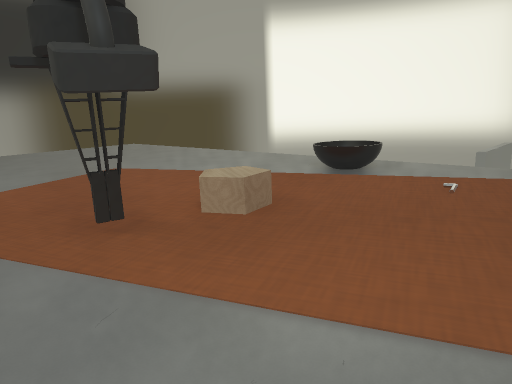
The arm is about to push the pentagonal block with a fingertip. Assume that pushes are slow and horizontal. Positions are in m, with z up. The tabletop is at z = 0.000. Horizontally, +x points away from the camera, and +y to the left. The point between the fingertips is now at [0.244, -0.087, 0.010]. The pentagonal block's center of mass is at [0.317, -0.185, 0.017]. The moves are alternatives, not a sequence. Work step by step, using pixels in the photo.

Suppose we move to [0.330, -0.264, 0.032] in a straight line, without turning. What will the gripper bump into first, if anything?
Path of the gripper's tip: [110, 220] to [311, 168]
Height above the table: 0.010 m to 0.032 m
After 0.085 m, a finger hits the pentagonal block at [216, 177].
Answer: The pentagonal block

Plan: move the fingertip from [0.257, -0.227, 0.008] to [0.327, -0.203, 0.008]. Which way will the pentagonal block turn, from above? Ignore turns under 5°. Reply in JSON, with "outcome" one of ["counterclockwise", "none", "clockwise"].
Center of mass: [233, 188]
Path: [279, 211] to [253, 194]
Looking along the push, its line passes 0.021 m right of the center of mass.
Pushing on the right turns it counterclockwise.
Answer: {"outcome": "counterclockwise"}

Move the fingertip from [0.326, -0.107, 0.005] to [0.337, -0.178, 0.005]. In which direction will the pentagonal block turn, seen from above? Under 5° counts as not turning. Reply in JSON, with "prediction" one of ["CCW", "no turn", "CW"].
Center of mass: [233, 188]
Path: [160, 201] to [229, 196]
Looking along the push, its line passes 0.020 m left of the center of mass.
Pushing on the left turns it clockwise.
Answer: {"prediction": "CW"}

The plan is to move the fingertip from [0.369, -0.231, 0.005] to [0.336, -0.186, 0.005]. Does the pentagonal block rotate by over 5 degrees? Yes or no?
Center of mass: [233, 188]
Path: [277, 187] to [236, 195]
Looking along the push, its line passes 0.014 m right of the center of mass.
Pushing on the right turns it counterclockwise.
Answer: Yes

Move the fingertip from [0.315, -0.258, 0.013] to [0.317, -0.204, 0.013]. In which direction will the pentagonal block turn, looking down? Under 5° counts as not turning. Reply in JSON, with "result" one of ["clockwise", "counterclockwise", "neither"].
Center of mass: [233, 188]
Path: [307, 189] to [253, 191]
The line of the push goes through the center of mass.
That leaves almost no lever to turn it.
Answer: {"result": "neither"}
